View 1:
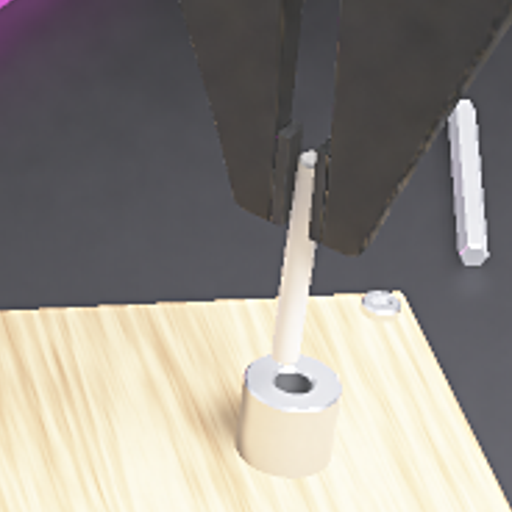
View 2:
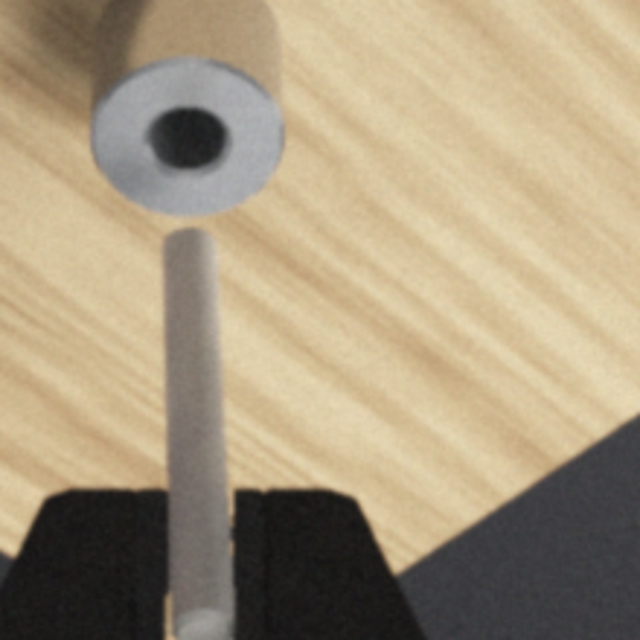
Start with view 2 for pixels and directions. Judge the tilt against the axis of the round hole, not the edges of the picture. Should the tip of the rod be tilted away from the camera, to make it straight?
Yes
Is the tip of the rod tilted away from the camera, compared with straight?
No
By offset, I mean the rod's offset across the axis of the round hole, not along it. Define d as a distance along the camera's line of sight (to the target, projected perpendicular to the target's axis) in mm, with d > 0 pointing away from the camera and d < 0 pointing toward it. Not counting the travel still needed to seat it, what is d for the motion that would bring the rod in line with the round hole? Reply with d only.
-4.4
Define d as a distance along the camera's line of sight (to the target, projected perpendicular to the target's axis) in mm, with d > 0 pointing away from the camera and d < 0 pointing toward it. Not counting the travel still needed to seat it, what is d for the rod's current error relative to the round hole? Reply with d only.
4.4
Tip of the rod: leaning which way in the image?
Left
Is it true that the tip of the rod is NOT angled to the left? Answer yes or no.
no
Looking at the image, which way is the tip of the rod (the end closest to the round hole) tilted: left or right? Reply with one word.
left
